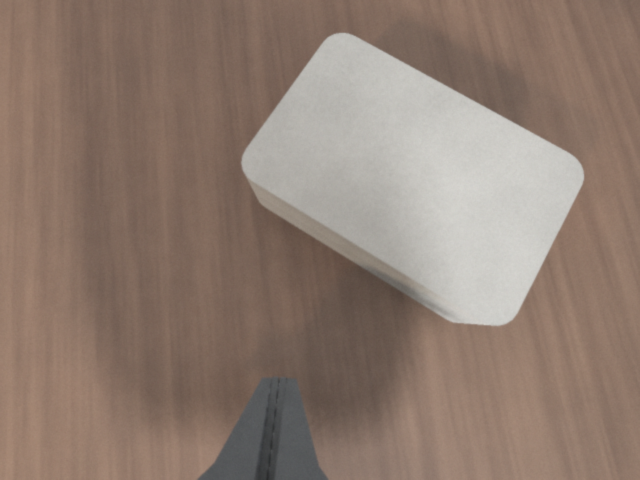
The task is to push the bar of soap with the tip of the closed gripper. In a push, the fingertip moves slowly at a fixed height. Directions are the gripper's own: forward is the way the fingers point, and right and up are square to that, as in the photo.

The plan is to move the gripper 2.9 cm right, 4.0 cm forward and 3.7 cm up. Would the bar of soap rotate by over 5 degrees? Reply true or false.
false

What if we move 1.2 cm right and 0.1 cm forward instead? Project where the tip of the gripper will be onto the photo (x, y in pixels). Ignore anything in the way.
(318, 387)

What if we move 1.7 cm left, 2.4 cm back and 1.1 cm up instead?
(195, 455)
